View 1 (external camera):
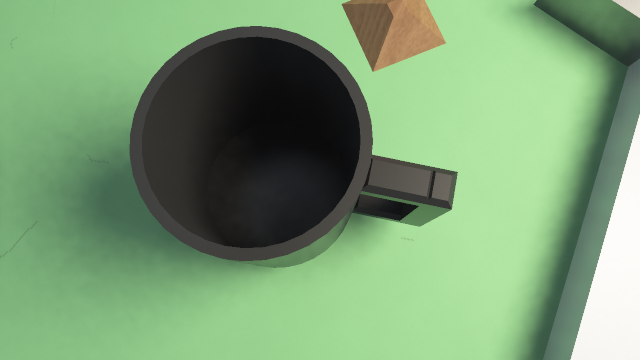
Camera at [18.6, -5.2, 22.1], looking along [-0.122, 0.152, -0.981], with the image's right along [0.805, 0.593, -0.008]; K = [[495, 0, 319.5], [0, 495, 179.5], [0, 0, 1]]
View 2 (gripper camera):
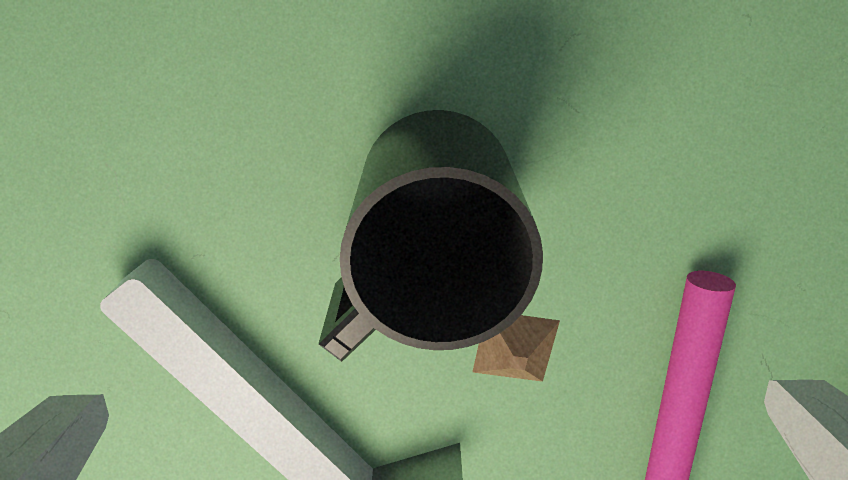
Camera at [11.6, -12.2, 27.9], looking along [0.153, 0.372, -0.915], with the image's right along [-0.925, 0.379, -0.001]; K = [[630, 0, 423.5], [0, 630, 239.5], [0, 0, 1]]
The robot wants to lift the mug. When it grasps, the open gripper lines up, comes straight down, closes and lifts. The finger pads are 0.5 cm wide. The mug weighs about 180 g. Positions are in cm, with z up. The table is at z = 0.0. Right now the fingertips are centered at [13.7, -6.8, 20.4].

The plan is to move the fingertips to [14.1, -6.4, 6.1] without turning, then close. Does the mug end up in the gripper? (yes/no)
no

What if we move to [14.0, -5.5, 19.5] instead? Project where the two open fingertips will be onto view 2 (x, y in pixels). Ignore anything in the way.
[157, 435] and [731, 423]

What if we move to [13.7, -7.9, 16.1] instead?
[174, 226] and [649, 214]
